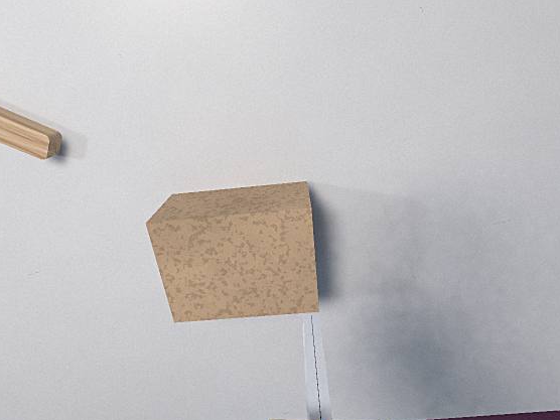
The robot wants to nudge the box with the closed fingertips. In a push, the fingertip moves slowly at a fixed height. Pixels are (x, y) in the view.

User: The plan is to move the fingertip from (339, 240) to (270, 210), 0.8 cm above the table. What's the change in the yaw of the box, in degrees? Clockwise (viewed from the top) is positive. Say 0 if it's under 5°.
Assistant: -19
